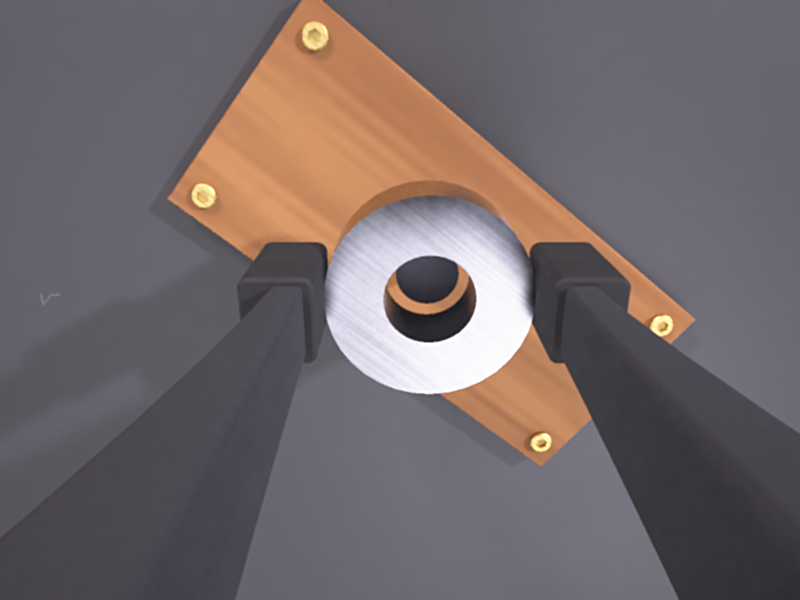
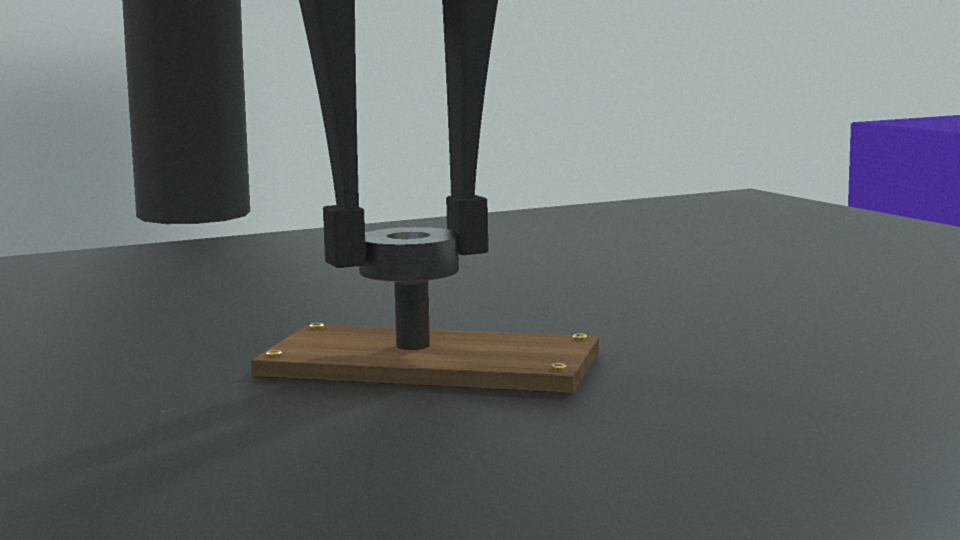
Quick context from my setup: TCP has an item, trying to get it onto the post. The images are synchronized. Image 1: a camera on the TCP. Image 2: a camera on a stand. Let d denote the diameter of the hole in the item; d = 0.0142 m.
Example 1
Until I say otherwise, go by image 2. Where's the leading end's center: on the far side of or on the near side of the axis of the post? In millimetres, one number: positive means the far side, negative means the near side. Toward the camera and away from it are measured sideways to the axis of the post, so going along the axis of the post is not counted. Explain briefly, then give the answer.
Image 2: leading end at (409, 271), post at (411, 281)
Image 1: leading end at (426, 274), post at (427, 274)
Let g be the gap along the axis, d the offset away from image 2's camera, and s the offset to the right in image 2
s ≈ -0.5 mm
In image 2 it looks 3.1 mm out along the axis: 0.98 g + 0.2 d = 3.1
In image 1 it looks 0.0 mm out along the axis: 0.33 g - 0.83 d + 0.46 s = 0.0
Solving: g = 3.0 mm, d = 0.9 mm
=> 0.9
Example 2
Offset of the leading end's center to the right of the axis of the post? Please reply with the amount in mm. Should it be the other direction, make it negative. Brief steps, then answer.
Leading end at (409, 271), post at (411, 281)
Gap along the axis ≈ 3.0 mm
Pushed straight on, it lands at (409, 280)
Its miss has a component of 1.7 px left
Scale that way ≈ 3.12 px/mm
Offset = 1.7 / 3.12 = 0.5 mm
=> -0.5
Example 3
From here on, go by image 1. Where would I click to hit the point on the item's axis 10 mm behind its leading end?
(429, 295)
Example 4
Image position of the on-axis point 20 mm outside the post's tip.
(432, 319)
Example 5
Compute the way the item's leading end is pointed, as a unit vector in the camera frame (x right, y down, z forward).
[0.00, -0.36, 0.93]
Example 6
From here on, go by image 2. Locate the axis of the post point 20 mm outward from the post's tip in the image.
(409, 219)
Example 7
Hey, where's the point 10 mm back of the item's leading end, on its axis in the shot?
(408, 241)
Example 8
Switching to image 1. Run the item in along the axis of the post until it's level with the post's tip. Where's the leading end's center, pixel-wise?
(426, 269)
